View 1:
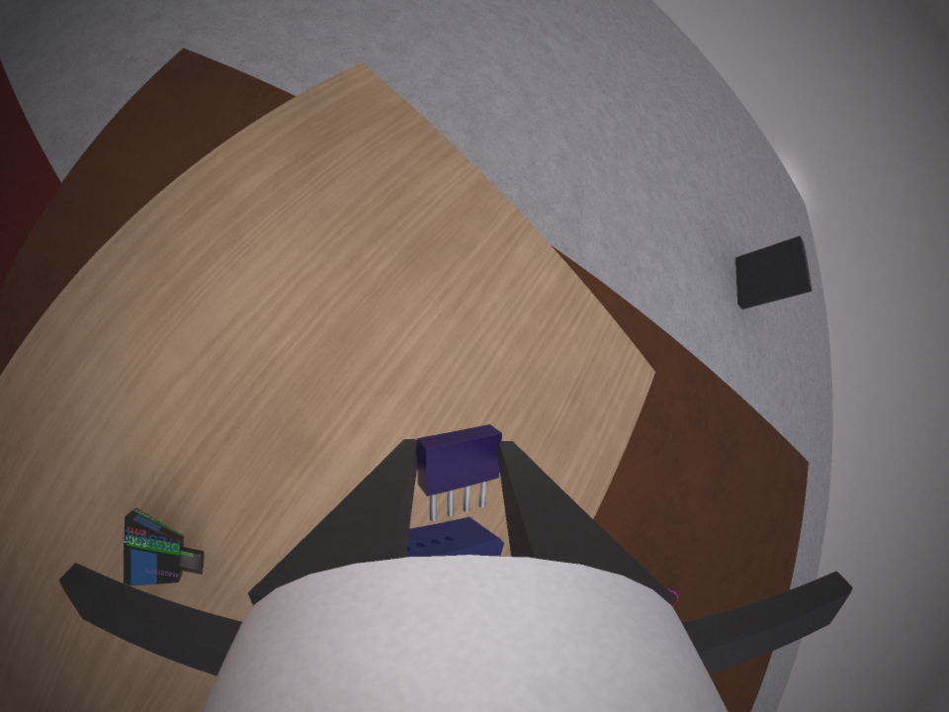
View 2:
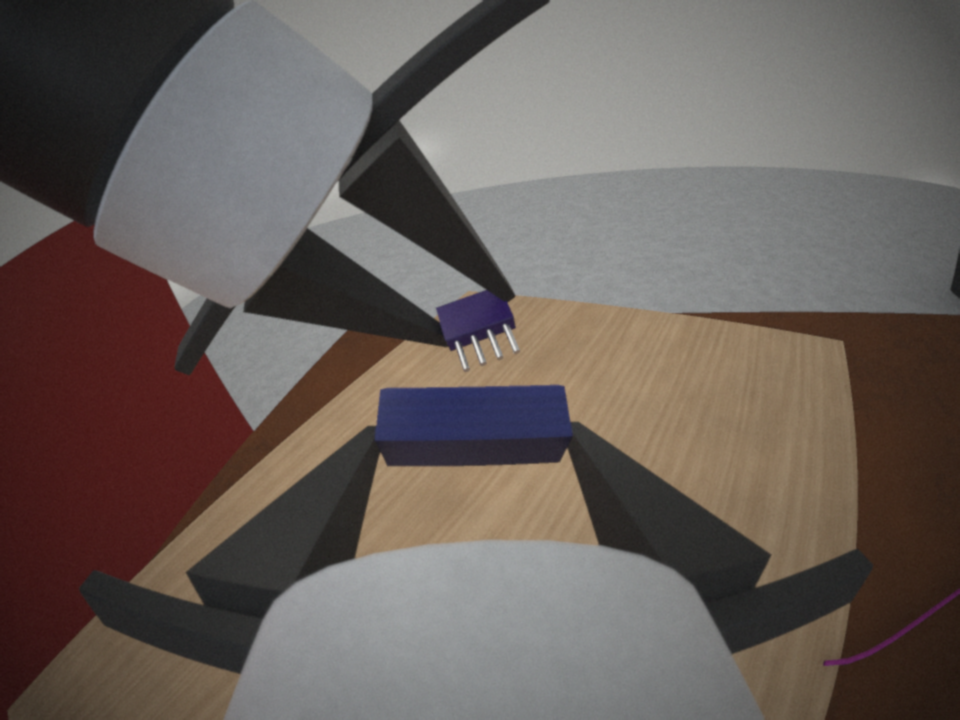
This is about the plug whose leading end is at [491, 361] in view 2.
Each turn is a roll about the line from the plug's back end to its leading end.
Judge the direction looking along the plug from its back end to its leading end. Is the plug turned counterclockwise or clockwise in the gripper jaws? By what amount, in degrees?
counterclockwise, 27°
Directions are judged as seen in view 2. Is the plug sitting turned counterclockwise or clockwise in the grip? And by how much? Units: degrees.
clockwise, 27°
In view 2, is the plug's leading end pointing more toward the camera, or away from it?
toward
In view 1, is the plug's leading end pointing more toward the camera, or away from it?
away
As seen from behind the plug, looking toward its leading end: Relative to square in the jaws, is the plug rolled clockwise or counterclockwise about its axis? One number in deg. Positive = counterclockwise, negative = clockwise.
27
